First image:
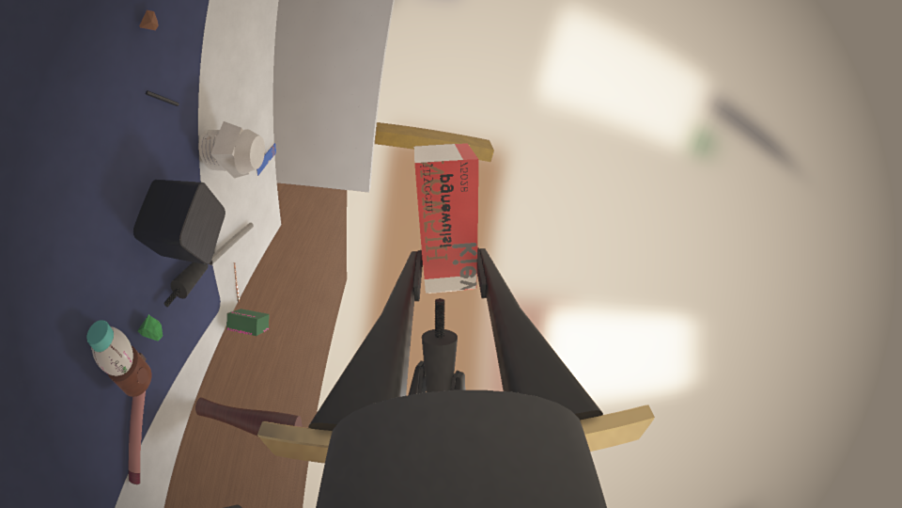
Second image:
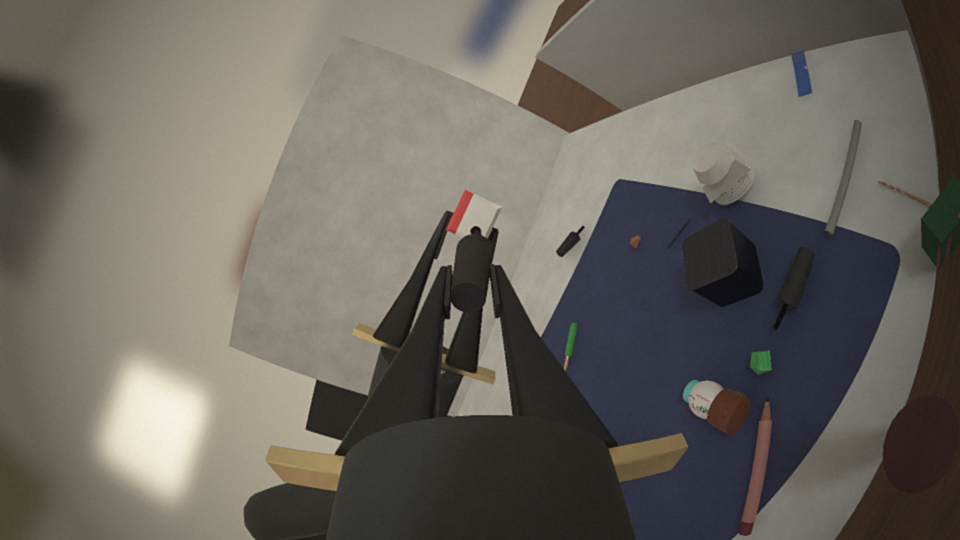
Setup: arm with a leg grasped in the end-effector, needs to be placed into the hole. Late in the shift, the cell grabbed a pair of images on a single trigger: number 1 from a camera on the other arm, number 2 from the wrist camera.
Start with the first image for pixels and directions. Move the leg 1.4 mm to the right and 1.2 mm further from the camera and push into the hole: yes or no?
No. Tilt the leg's tail end 4° to the right and 19° further from the camera, pivoting on its tip. Then make that move, and guide it straight in.
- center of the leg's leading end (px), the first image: (439, 300)
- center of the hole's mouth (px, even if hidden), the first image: (441, 286)
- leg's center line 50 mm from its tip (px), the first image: (439, 372)
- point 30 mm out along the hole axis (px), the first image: (443, 324)
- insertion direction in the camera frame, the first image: [-0.03, -0.84, -0.54]
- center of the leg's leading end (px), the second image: (477, 234)
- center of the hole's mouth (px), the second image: (475, 231)
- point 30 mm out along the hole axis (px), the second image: (475, 234)
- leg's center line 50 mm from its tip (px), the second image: (471, 274)
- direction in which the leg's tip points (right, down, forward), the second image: [0.05, -0.49, 0.87]
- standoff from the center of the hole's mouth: 9.0 mm
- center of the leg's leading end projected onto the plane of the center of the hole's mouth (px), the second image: (477, 234)
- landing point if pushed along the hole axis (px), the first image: (439, 287)
